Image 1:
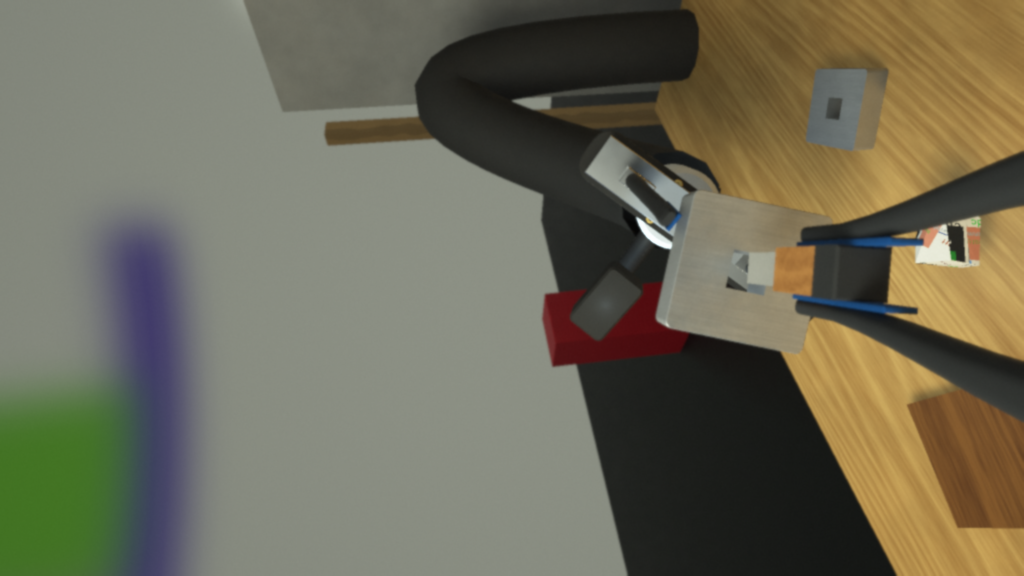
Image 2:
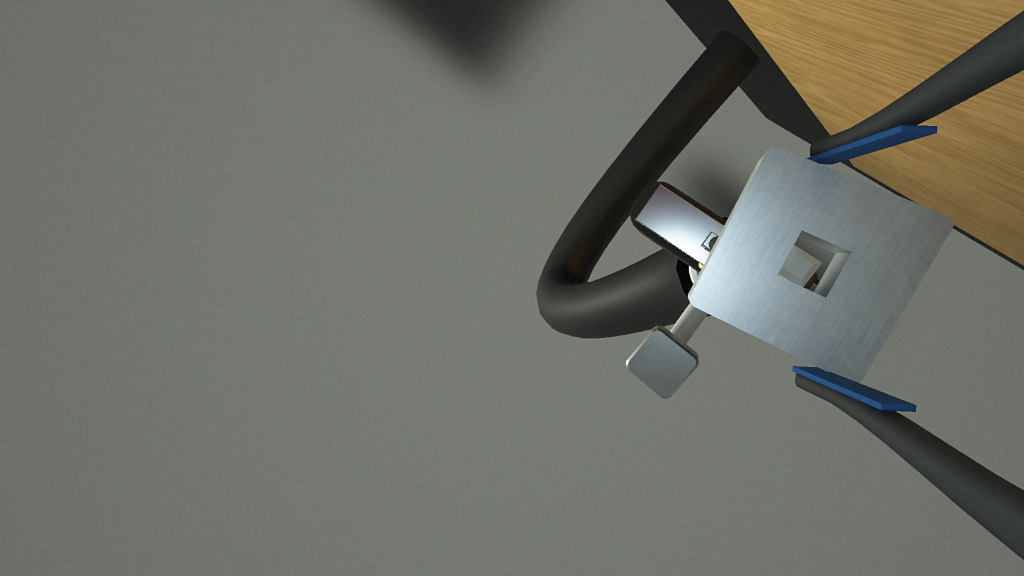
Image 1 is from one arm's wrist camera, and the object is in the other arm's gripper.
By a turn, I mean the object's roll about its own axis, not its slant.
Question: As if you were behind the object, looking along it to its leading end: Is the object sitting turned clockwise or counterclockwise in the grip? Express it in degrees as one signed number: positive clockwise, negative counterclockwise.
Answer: 24
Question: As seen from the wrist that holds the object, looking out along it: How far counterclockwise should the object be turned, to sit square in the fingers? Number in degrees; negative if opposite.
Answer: 24
